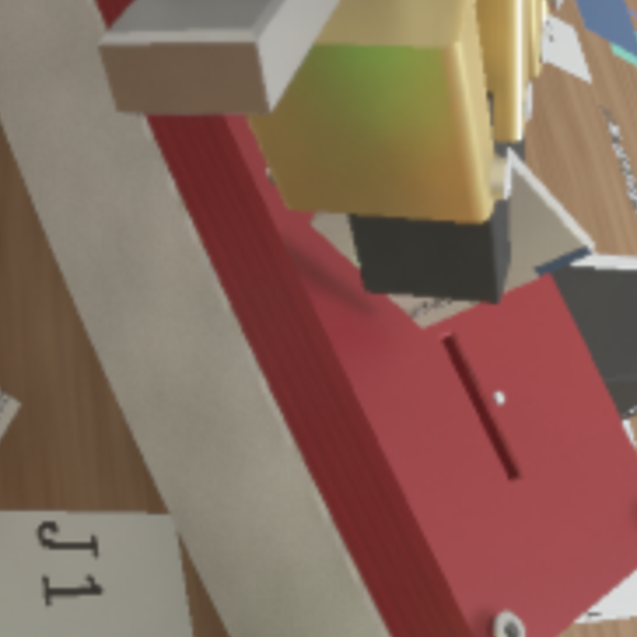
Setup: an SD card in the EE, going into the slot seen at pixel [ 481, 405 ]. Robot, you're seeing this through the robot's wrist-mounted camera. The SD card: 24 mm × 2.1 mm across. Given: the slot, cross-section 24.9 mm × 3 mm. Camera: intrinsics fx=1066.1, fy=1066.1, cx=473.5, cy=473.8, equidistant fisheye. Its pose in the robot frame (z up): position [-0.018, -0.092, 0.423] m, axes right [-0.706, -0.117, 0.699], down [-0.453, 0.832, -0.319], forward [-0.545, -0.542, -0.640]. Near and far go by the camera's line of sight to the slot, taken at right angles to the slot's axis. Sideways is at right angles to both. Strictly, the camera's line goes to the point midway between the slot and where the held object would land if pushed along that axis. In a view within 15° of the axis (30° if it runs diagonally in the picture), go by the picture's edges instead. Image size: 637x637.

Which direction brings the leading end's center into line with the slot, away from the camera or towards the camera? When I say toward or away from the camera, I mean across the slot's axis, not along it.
away
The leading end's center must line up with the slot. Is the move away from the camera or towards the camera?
away
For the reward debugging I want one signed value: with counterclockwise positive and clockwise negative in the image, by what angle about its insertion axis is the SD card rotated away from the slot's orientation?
37°
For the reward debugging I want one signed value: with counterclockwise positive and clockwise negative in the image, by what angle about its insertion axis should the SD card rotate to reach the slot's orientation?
-37°
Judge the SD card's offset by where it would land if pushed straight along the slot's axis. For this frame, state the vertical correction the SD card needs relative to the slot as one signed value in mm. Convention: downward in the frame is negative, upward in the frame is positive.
-26.1 mm
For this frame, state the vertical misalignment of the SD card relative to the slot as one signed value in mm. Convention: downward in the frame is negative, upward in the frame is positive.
+26.1 mm
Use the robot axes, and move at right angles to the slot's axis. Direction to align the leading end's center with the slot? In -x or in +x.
-x
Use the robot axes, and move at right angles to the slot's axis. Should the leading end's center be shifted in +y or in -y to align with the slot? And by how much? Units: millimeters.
+y, 4.9 mm
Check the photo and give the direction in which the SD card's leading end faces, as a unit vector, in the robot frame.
[0.07, -0.07, -0.99]
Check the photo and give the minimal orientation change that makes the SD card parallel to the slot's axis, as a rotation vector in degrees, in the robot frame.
[4, 4, 0]
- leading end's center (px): (369, 272)
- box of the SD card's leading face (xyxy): [309, 214, 425, 328]
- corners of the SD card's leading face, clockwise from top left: (314, 214), (425, 318), (421, 328), (309, 224)
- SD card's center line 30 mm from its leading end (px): (527, 193)
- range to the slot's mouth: 16.9 cm
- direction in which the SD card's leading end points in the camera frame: [-0.74, 0.23, 0.64]
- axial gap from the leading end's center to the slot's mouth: 4.5 mm
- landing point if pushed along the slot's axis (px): (350, 286)
